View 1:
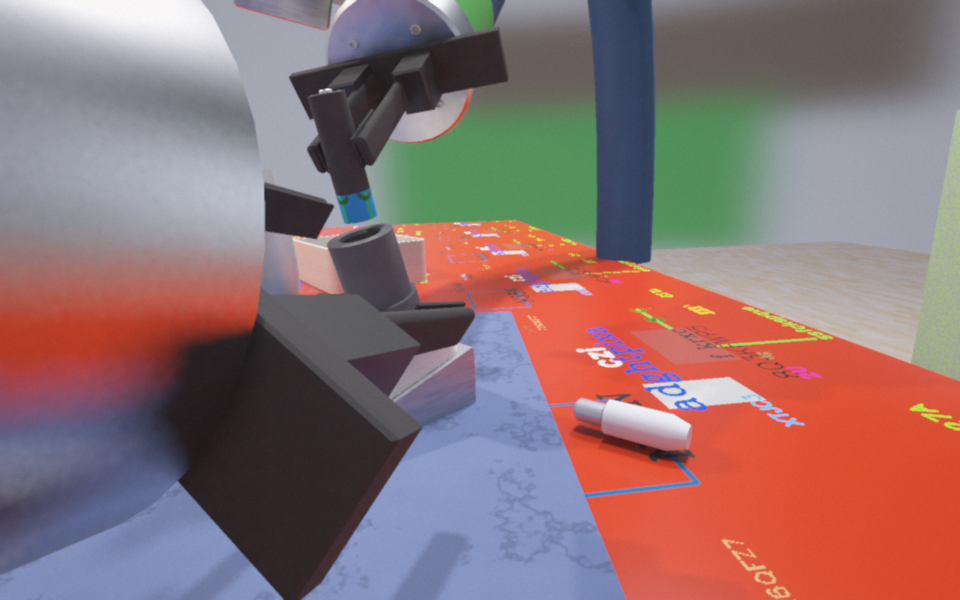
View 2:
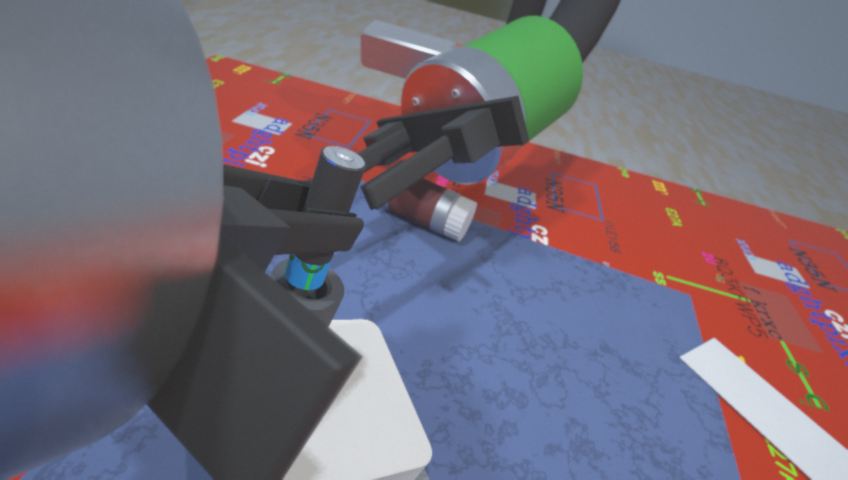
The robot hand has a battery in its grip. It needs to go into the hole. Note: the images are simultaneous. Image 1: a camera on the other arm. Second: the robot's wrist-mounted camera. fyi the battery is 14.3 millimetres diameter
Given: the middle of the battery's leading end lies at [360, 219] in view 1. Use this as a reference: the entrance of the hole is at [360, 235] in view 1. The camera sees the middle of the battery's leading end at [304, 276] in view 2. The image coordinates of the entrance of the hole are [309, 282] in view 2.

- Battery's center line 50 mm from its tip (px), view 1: [326, 93]
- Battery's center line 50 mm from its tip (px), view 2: [344, 157]
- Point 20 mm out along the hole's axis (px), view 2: [326, 242]
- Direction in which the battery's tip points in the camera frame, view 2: [-0.38, 0.77, 0.51]
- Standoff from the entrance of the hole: 5.3 mm
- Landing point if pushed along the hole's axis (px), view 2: [300, 287]
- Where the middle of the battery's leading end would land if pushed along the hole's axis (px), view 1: [364, 231]

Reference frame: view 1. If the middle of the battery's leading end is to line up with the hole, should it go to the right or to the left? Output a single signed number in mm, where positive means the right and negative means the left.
-2.4

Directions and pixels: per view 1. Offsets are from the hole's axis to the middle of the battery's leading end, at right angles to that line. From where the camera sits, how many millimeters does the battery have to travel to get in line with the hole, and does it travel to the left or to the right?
2.4 mm, to the left

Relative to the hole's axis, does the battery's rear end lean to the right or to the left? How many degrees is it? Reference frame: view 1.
Right, 3°

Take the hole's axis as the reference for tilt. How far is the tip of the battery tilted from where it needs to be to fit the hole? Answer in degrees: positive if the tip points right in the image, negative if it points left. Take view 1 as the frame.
-3°

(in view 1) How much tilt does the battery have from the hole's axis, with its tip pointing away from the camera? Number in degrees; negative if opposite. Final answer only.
-1

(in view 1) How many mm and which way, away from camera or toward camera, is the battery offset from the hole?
4.4 mm away from the camera.

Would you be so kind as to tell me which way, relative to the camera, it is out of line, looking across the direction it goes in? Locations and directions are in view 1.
Away from the camera

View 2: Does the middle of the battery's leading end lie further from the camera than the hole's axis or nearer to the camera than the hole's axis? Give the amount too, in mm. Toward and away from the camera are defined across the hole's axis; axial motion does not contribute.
Nearer, 4.4 mm

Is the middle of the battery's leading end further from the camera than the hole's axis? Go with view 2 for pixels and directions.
No
